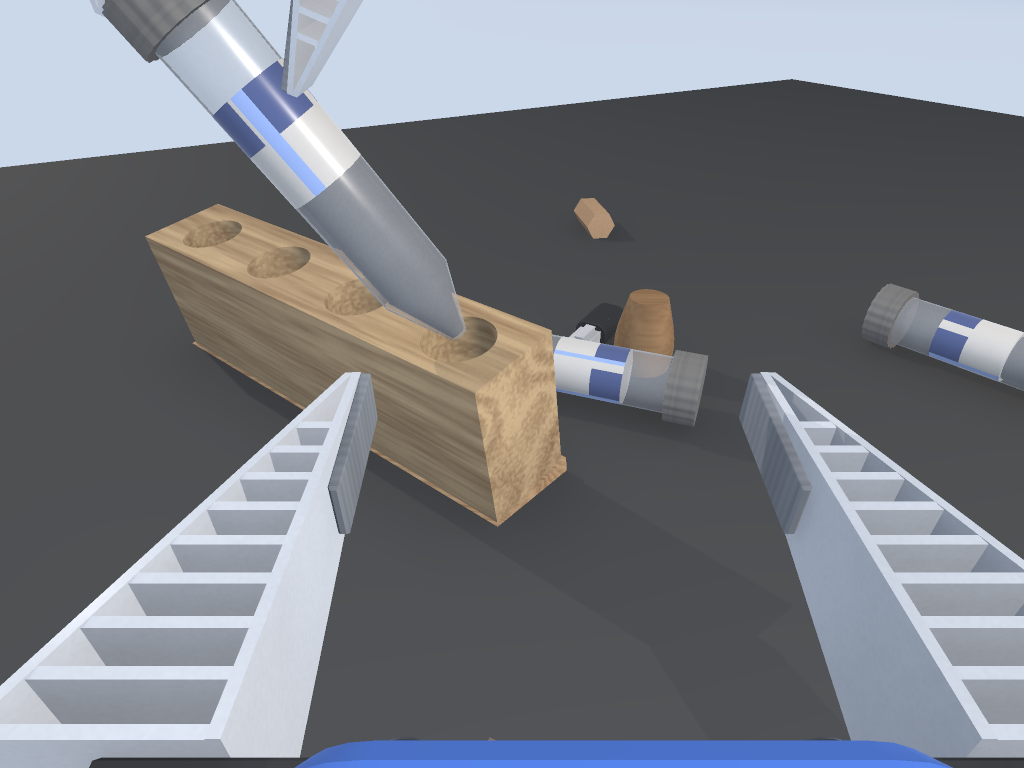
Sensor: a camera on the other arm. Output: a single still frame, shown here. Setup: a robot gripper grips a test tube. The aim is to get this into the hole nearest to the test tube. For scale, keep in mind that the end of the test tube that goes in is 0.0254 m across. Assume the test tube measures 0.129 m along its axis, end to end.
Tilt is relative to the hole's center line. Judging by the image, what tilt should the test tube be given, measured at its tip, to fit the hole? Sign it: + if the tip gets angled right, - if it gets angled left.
-28°
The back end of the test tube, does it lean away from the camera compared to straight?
Yes
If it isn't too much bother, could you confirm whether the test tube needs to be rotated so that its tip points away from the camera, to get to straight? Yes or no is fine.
Yes
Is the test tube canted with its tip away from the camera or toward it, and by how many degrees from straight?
Tip toward the camera, 11°
